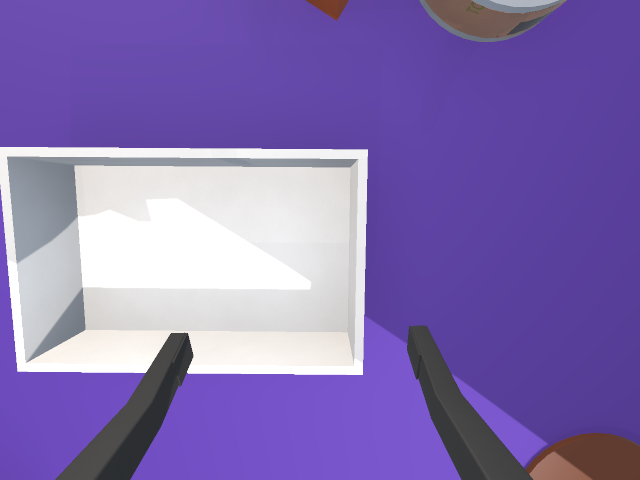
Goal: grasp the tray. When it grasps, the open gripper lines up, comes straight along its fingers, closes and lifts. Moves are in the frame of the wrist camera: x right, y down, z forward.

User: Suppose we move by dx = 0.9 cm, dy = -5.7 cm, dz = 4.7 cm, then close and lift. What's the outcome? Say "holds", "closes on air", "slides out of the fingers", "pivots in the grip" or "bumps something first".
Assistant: holds

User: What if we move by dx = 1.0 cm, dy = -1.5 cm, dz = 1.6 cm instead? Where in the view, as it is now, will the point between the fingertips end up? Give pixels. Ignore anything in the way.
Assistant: (325, 293)

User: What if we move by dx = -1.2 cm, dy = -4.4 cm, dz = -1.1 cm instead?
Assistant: (262, 220)

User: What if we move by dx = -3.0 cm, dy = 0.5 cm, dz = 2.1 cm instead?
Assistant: (232, 339)

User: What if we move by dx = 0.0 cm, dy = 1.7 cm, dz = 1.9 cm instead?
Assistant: (301, 368)

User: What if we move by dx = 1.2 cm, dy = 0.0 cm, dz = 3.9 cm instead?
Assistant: (328, 318)

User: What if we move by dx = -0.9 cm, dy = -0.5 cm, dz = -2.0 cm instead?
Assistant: (267, 343)

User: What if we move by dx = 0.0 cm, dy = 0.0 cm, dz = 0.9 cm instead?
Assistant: (300, 334)

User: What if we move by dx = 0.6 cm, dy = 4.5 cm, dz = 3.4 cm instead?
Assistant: (315, 416)
